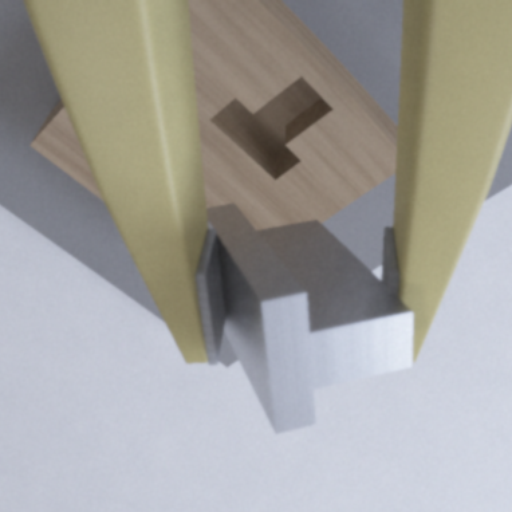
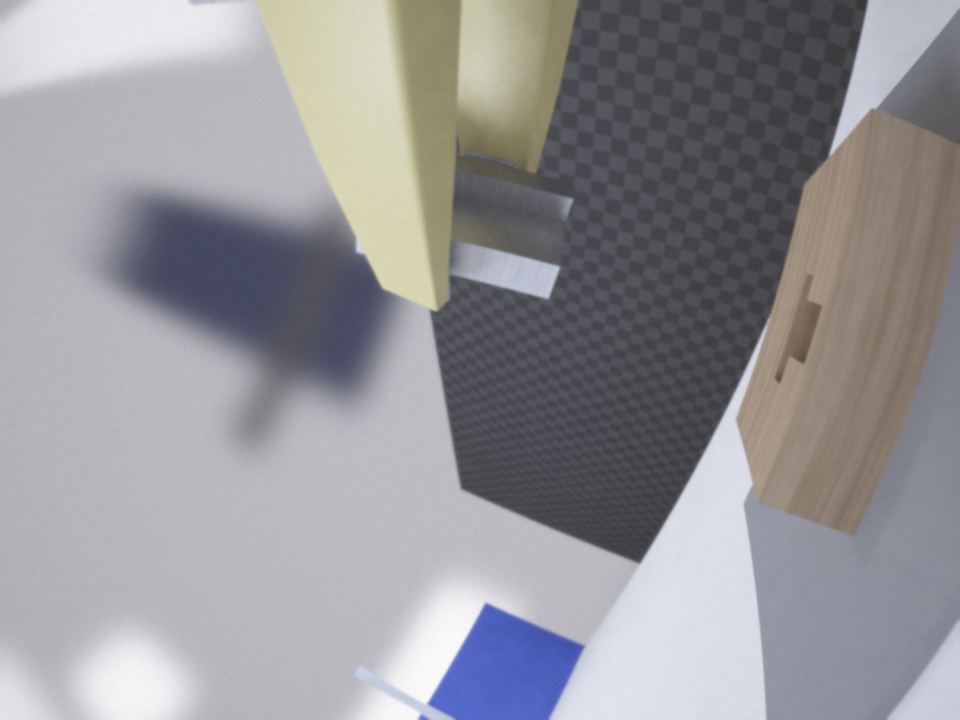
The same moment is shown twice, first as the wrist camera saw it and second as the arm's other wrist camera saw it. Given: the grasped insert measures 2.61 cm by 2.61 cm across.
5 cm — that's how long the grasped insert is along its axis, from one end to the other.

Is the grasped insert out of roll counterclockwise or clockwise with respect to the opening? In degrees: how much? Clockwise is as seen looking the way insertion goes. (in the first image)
clockwise, 39.2°

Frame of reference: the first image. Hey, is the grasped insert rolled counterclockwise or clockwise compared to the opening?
clockwise

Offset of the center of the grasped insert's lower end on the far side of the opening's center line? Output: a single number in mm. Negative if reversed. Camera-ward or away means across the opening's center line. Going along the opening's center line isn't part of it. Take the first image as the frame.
2.6

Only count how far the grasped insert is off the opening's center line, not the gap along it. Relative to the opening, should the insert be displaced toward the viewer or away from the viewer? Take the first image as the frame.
Toward the viewer

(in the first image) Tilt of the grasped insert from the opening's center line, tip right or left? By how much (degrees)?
left, 16.1°

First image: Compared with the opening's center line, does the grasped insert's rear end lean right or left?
right

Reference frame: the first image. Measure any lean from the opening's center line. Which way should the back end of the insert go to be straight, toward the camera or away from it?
Away from the camera, by 14.5°.

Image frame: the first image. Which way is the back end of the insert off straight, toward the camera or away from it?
Toward the camera, by 14.5°.

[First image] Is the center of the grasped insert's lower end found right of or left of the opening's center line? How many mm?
left, 3.2 mm

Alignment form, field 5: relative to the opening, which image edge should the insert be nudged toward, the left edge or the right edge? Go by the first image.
Right edge

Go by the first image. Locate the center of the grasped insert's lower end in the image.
(264, 251)

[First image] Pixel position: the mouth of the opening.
(279, 122)

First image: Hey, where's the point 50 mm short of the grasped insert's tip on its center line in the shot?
(342, 354)

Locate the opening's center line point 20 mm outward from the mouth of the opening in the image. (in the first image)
(279, 152)

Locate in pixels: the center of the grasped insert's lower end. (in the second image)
(558, 250)

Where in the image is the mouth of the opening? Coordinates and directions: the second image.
(801, 328)

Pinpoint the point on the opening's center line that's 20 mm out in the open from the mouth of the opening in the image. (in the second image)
(725, 302)

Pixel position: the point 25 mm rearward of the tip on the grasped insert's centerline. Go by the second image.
(465, 226)

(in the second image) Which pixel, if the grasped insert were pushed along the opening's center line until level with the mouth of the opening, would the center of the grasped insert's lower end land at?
(798, 326)

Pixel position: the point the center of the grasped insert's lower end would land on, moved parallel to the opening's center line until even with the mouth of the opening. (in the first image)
(268, 129)
